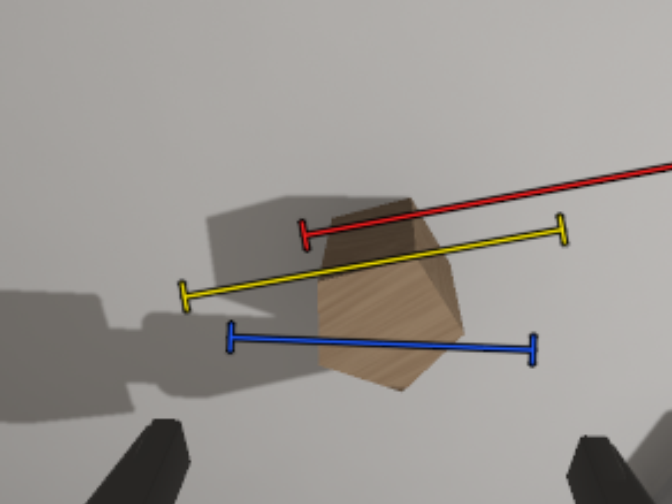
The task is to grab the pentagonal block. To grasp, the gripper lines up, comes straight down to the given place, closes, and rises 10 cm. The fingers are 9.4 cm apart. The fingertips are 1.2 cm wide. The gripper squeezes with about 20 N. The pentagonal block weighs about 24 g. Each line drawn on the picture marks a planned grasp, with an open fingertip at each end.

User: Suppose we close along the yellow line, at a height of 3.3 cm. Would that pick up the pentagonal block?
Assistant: Yes.
